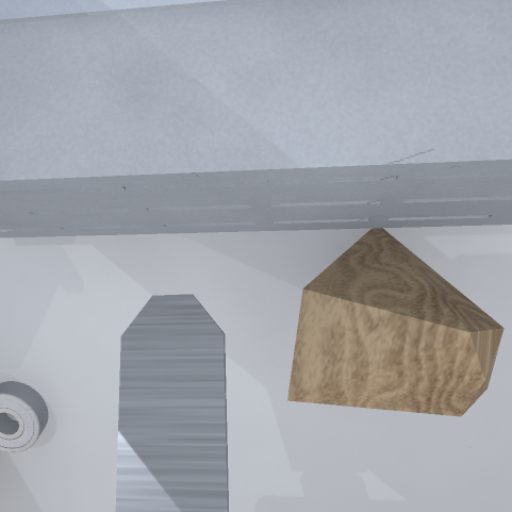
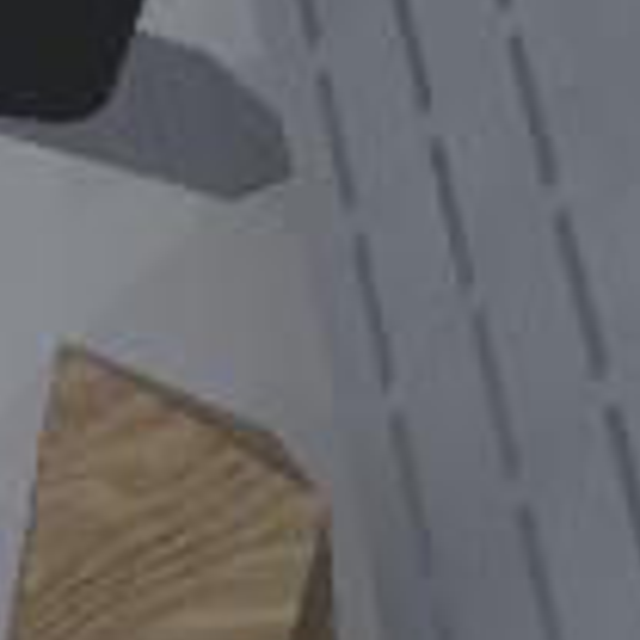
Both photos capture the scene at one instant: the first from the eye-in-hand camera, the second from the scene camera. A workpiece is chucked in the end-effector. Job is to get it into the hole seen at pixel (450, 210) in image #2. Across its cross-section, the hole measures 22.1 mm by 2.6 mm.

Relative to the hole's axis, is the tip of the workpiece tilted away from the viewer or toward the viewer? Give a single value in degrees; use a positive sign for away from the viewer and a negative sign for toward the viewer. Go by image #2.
1

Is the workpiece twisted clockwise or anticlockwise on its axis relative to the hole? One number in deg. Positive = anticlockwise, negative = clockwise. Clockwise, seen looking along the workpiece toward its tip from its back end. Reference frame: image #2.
2

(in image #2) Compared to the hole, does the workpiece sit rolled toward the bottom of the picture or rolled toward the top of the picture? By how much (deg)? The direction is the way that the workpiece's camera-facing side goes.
2° up

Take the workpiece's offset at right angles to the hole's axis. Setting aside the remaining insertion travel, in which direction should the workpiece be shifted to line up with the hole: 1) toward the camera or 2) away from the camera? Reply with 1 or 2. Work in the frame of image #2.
1

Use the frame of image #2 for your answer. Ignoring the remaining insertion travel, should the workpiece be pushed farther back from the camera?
No.

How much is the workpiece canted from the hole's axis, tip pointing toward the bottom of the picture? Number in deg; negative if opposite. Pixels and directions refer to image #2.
-1
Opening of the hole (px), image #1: (197, 207)
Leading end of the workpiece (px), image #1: (172, 295)
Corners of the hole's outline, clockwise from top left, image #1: (145, 208), (250, 204), (251, 207), (148, 211)
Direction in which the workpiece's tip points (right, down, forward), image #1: [-0.02, -0.96, 0.28]
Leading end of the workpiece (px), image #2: (284, 145)
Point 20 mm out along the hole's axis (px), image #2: (287, 158)
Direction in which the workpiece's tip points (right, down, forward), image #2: [0.78, 0.24, 0.58]
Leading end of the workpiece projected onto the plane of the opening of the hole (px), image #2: (427, 191)
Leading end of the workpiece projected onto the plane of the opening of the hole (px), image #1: (174, 212)
